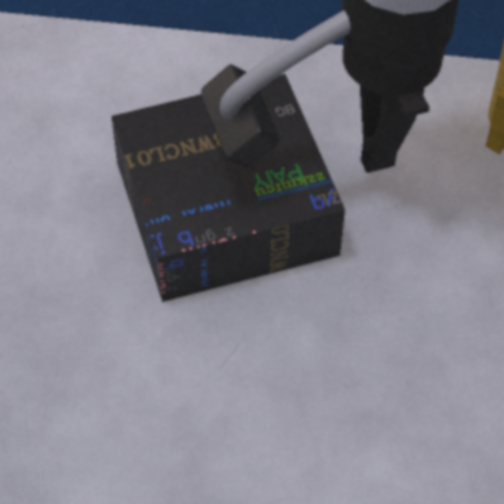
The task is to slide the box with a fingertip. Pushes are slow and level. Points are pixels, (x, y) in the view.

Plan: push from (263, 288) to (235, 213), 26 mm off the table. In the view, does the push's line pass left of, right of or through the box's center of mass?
Through it

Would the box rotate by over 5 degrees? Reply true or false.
false
